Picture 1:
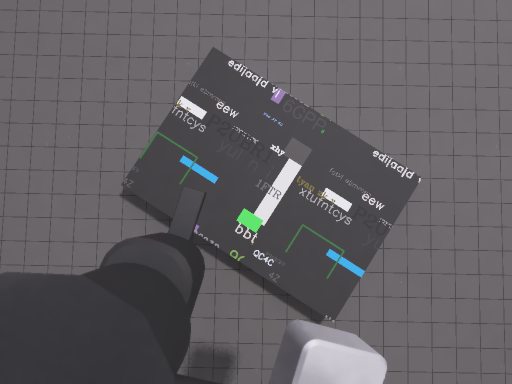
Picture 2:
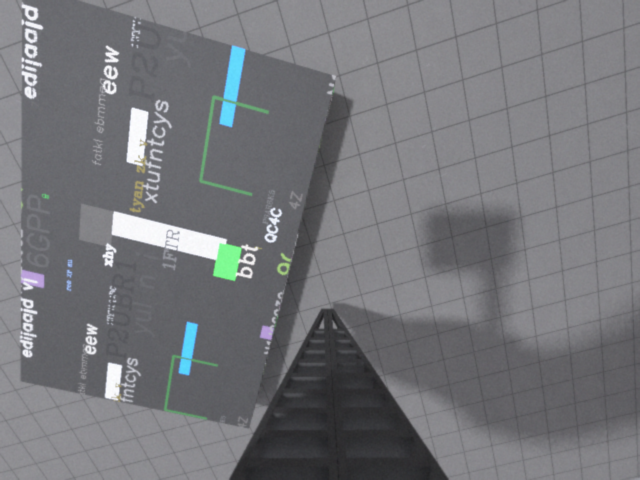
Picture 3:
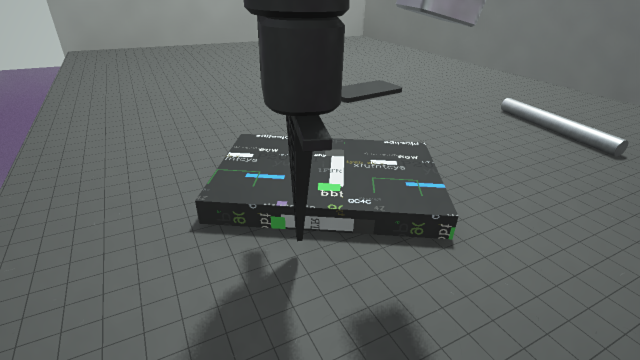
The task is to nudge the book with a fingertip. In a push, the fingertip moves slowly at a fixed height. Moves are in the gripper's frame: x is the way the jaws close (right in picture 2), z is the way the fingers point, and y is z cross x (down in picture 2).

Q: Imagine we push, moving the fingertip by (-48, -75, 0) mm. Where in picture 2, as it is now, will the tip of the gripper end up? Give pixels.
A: (242, 188)

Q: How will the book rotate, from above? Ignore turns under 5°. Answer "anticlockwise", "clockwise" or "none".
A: anticlockwise
